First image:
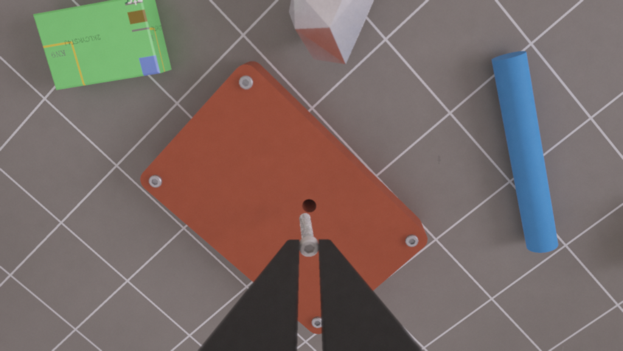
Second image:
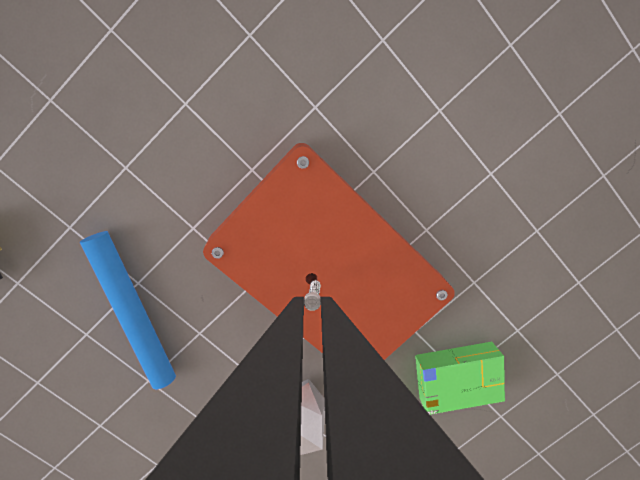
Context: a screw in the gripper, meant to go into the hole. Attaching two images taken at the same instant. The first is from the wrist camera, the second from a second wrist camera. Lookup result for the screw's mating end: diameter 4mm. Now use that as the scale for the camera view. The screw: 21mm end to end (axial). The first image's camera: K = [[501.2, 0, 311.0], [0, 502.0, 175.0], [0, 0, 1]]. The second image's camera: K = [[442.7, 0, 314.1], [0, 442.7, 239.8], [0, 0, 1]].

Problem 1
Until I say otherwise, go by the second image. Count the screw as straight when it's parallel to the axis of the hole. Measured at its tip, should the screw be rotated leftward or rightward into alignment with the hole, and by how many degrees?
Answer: Leftward, 6.4°
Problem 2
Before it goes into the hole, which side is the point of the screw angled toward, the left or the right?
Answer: It's angled toward the right.
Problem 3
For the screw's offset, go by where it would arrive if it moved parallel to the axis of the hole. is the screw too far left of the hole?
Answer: no
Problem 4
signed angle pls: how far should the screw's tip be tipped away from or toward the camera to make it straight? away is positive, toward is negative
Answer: -7.1°
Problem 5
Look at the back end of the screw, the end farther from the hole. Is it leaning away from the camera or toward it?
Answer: Toward it
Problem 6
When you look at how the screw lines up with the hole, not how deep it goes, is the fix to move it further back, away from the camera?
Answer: Yes
